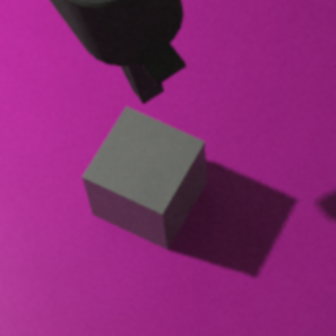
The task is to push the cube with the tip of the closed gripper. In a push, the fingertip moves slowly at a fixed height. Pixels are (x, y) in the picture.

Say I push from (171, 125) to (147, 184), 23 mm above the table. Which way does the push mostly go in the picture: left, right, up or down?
down

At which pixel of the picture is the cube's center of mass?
(147, 179)

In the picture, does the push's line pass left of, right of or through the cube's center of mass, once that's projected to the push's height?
Through it

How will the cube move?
It slides along with almost no turn.
